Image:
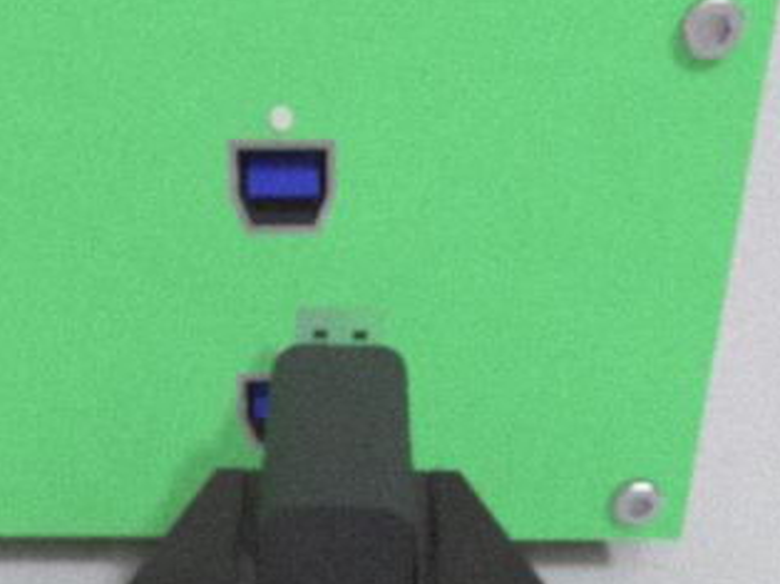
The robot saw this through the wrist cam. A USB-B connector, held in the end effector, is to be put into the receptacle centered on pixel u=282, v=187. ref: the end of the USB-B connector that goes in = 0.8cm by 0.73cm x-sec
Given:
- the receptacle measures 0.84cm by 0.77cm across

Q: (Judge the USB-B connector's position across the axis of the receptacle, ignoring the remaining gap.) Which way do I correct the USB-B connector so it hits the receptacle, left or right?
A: left

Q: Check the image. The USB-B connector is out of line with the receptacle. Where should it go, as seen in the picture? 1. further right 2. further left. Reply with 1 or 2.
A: 2

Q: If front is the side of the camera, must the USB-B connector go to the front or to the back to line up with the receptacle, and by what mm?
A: To the front, 11.9 mm.
